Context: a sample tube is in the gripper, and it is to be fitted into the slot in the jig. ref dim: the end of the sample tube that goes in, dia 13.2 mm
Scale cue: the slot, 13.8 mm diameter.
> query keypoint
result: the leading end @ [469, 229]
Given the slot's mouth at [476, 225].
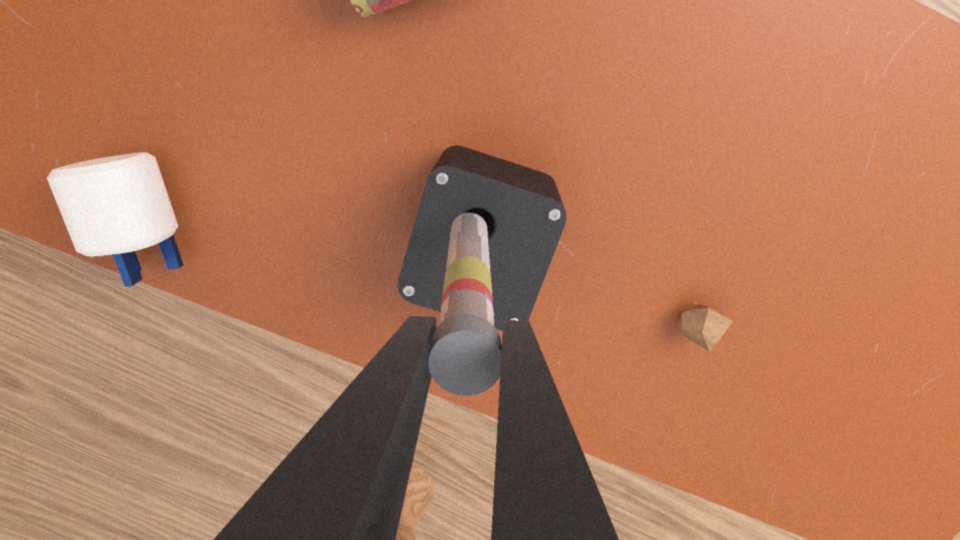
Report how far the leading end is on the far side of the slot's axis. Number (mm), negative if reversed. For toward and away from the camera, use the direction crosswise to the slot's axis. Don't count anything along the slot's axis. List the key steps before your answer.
Leading end at [469, 229], slot at [476, 225]
Gap along the axis ≈ 13.4 mm
Pushed straight in, it lands at [471, 219]
Its miss has a component of 4.8 px to the near side
Scale that way ≈ 2.46 px/mm
Offset = 4.8 / 2.46 = 2.0 mm
=> -2.0

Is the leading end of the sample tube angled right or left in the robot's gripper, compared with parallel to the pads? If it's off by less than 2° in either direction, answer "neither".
left

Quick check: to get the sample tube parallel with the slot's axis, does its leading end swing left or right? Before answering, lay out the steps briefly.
Leading end at [469, 229]
50 mm back along its center line: [467, 280]
If it were straight, that would be at [458, 279]
The difference has a component of 9.4 px right
At about 3.46 px/mm, that's 9.4 / 3.46 = 2.7 mm
Its tail end leans asin(2.7 / 50) = 3° that way, so its leading end points left
=> right

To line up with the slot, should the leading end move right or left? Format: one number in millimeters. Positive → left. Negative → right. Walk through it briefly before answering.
Leading end at [469, 229], slot at [476, 225]
Gap along the axis ≈ 13.4 mm
Pushed straight in, it lands at [471, 219]
Its miss has a component of 6.7 px left
Scale that way ≈ 2.56 px/mm
Offset = 6.7 / 2.56 = 2.6 mm
=> -2.6
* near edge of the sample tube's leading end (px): [472, 214]
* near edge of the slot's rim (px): [480, 208]
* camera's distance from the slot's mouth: 22.9 cm
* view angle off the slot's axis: 17°
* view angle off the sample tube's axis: 17°
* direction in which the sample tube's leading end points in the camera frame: [-0.01, -0.36, 0.93]
